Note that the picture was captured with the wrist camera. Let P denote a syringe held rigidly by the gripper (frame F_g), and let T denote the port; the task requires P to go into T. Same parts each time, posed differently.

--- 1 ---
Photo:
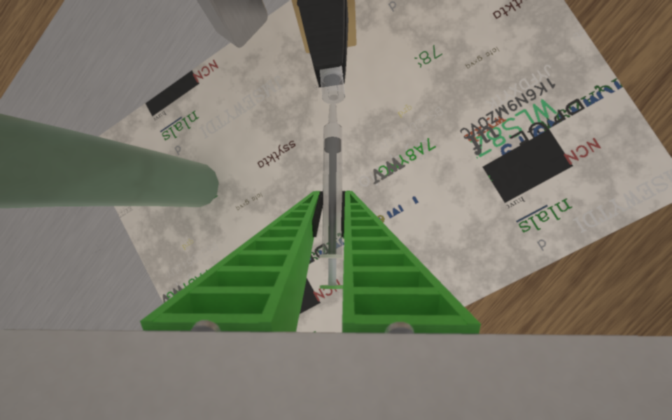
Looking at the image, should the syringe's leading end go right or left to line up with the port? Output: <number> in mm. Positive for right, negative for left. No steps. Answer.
+1.0
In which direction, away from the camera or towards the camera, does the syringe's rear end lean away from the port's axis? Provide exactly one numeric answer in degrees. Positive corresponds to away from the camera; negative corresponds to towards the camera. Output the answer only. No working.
-0.5
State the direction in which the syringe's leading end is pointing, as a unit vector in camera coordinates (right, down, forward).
[0.00, -0.98, 0.21]

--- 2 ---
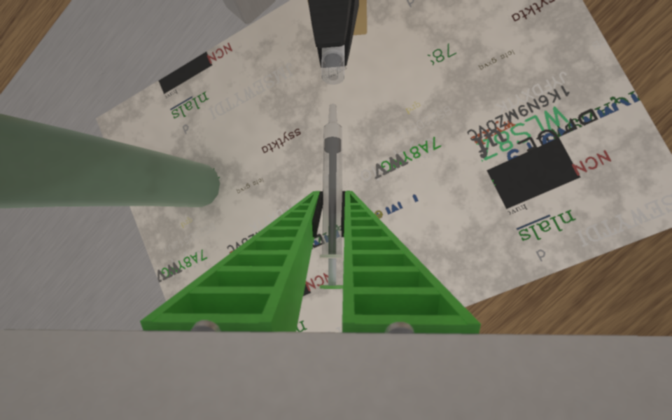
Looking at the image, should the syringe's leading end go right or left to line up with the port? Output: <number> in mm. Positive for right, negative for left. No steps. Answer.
0.0
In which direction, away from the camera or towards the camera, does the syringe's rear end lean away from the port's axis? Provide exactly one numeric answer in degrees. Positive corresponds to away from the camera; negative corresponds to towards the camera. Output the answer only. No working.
0.0
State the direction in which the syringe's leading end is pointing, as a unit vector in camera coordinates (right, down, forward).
[0.00, -0.98, 0.21]

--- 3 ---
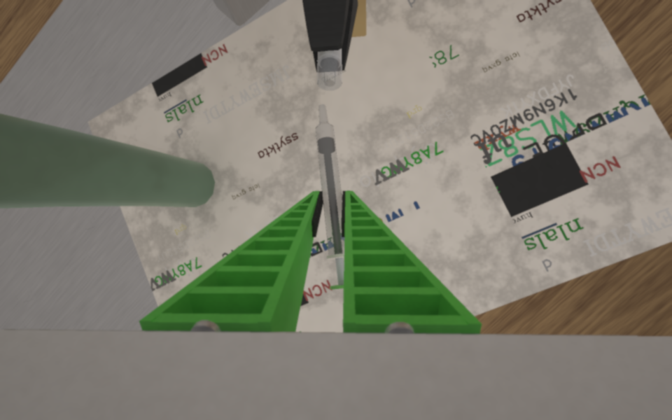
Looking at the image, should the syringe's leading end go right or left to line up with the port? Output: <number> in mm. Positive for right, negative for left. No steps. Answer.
+4.2
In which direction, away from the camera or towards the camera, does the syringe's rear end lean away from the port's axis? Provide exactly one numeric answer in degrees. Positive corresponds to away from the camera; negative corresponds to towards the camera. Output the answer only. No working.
-0.3
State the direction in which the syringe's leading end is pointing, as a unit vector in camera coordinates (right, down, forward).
[-0.11, -0.97, 0.21]

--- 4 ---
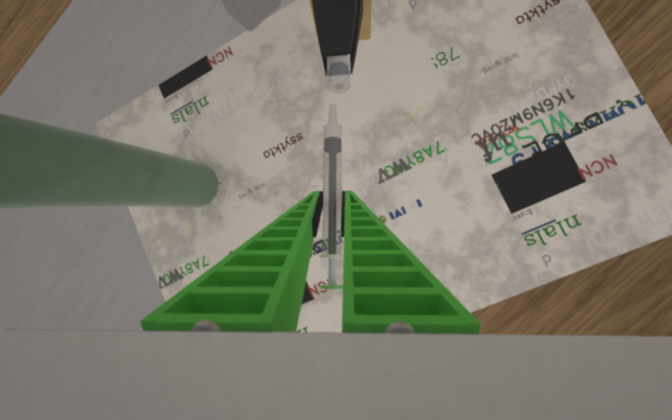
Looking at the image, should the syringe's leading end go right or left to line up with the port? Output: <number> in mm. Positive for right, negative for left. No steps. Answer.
+3.5
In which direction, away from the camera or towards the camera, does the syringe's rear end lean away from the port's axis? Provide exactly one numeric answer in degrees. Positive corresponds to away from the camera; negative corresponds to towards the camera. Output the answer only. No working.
-0.1
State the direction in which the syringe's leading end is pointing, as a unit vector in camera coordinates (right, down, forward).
[0.00, -0.98, 0.21]

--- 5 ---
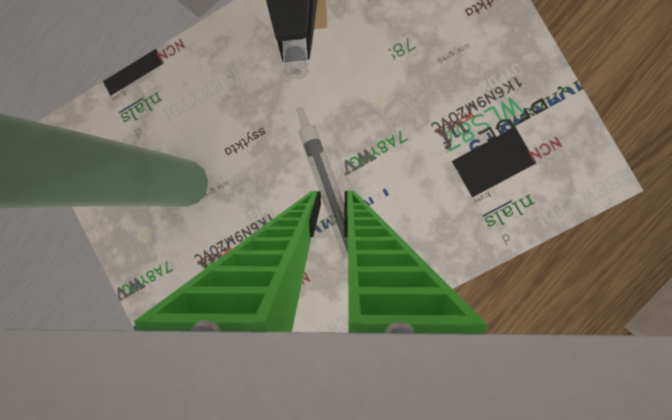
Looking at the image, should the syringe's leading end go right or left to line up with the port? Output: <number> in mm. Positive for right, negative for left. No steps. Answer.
-0.4
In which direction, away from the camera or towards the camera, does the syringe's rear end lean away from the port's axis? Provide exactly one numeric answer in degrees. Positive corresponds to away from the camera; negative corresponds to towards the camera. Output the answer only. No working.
+0.5
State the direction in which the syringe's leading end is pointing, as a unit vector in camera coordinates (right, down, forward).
[-0.34, -0.93, 0.16]

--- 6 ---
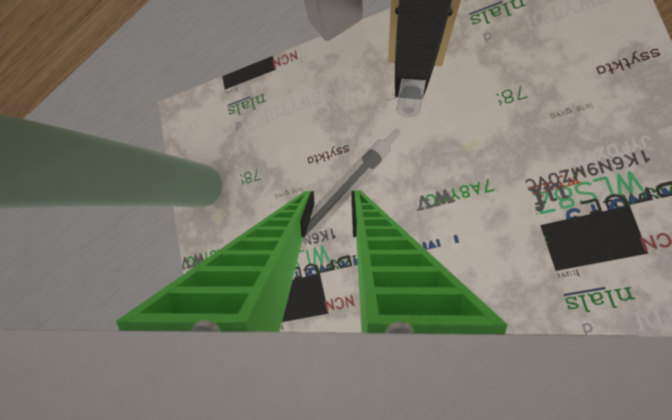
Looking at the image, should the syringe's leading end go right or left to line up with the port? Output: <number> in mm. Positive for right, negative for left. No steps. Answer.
+3.9
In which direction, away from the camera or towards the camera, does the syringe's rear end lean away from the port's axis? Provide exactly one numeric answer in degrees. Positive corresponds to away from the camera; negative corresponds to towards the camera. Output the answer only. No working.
-9.1
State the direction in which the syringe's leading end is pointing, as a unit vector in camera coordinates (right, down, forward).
[0.65, -0.71, 0.26]

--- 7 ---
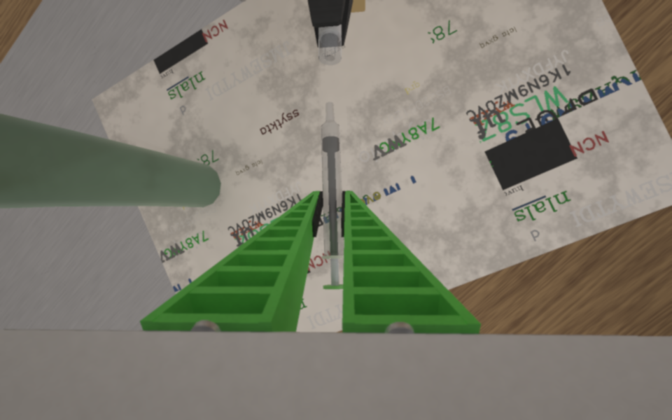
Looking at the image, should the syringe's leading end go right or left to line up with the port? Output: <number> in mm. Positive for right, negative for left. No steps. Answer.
+0.2
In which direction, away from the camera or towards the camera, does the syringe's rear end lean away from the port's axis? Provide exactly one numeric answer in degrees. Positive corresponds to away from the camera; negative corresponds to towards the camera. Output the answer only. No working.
-1.2
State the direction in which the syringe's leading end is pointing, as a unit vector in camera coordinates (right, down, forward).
[-0.03, -0.99, 0.17]

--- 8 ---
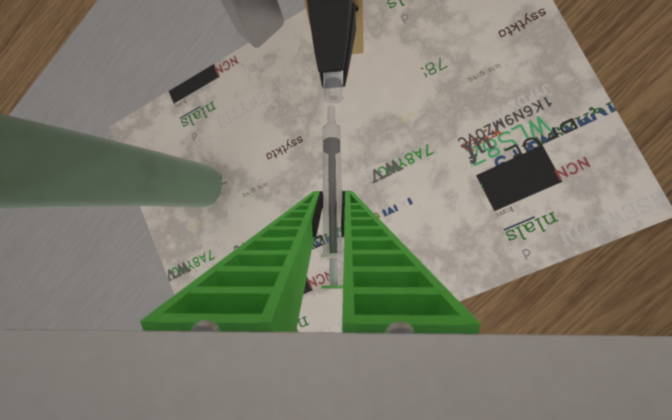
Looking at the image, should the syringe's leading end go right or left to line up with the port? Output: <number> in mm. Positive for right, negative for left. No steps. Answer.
+1.2
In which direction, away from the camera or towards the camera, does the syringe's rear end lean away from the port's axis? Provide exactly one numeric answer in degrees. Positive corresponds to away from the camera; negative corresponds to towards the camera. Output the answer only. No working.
-1.2
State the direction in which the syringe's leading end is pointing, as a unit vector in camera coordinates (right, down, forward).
[-0.02, -0.97, 0.23]
